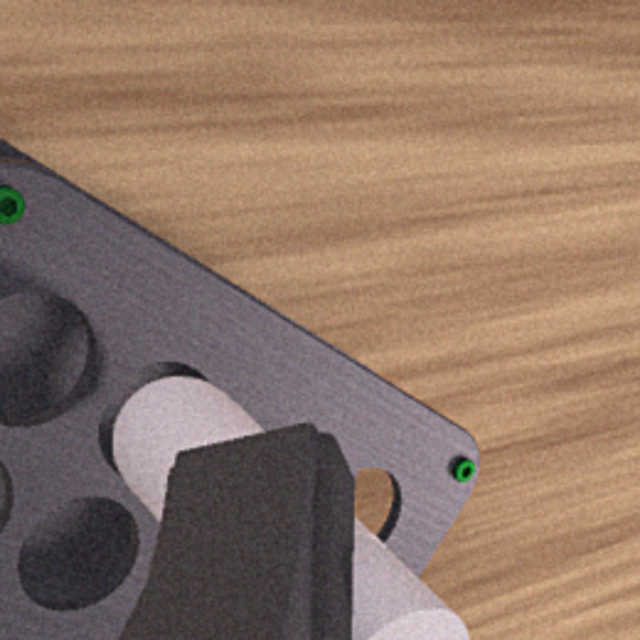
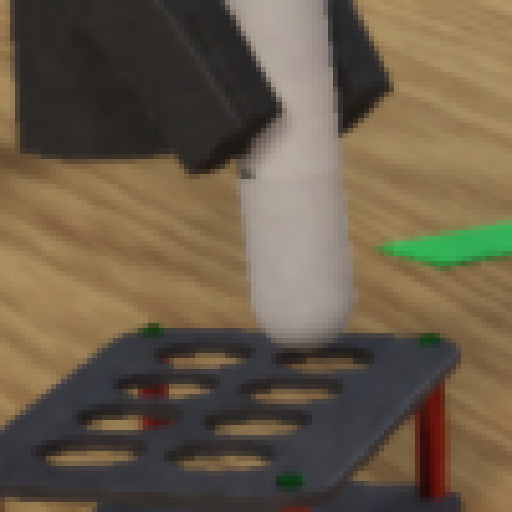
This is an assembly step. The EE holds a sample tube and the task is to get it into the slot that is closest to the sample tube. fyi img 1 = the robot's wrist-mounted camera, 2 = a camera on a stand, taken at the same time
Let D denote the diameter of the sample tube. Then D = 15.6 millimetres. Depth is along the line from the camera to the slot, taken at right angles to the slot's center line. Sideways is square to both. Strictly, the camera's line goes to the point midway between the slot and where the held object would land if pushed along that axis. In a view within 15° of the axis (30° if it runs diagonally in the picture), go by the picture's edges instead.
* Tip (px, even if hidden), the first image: (152, 413)
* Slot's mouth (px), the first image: (159, 422)
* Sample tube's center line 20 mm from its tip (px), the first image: (233, 497)
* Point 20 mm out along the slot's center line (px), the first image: (243, 491)
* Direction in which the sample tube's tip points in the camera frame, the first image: [-0.60, -0.54, 0.59]
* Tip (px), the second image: (308, 348)
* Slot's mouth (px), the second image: (291, 388)
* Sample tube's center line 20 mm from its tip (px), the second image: (294, 215)
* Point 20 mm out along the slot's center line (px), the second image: (288, 255)
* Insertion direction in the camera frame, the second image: [0.03, 0.92, 0.40]
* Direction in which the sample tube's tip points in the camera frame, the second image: [0.11, 0.92, 0.38]
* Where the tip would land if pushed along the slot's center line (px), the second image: (309, 380)
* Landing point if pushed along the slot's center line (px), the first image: (133, 397)
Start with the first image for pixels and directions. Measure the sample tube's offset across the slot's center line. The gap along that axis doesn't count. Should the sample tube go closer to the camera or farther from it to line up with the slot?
Farther
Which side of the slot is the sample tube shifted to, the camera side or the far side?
The camera side, 5 mm.
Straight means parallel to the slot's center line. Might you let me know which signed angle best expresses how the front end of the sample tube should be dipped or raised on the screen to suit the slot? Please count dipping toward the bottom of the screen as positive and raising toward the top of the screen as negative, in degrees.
+5°
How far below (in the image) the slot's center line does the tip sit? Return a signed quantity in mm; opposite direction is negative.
0
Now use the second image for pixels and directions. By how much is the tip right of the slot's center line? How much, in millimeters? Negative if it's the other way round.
+3
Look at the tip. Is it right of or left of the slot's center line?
Right
